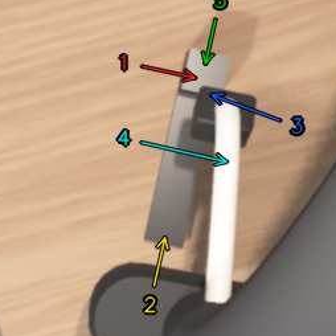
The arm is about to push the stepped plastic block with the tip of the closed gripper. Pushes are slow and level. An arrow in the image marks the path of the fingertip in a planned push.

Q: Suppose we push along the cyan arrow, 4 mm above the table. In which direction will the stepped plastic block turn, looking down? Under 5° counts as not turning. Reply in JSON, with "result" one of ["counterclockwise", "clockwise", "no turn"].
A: {"result": "counterclockwise"}
